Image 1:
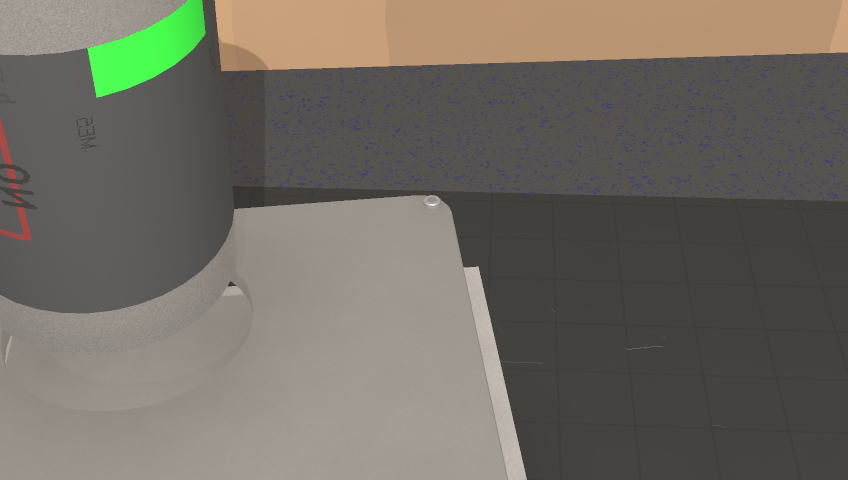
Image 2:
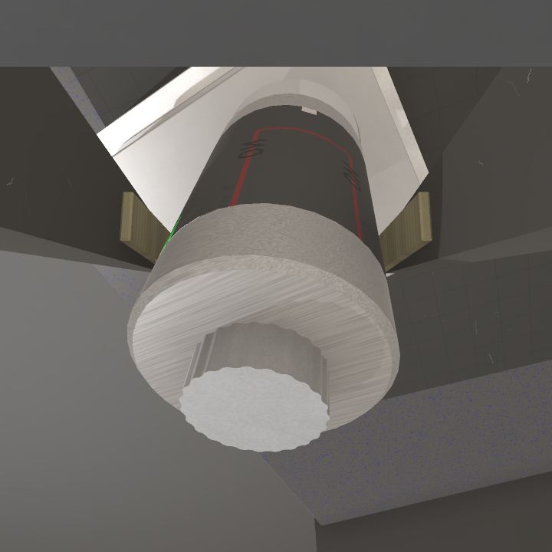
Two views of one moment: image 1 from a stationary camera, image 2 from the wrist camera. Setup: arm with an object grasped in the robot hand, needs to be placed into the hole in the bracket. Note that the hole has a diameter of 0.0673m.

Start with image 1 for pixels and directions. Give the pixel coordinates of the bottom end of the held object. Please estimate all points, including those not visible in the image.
[109, 261]

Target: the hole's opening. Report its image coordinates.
[128, 321]

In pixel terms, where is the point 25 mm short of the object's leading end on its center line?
[94, 189]

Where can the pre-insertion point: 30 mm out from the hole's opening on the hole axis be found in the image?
[109, 233]

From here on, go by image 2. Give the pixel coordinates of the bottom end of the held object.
[288, 169]

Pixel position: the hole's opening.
[292, 153]

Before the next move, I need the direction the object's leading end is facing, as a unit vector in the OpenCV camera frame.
[0.09, -0.63, 0.77]

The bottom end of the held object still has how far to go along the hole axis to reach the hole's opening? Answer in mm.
23 mm

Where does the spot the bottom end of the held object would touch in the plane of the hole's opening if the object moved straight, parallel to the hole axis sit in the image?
[287, 153]

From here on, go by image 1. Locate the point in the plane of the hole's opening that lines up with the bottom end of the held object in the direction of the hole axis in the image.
[124, 327]

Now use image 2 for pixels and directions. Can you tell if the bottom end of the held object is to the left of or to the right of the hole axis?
left

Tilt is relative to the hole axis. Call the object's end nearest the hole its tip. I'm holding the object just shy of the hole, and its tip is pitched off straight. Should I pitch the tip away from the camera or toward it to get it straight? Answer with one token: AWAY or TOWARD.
AWAY

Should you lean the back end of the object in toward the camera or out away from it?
toward
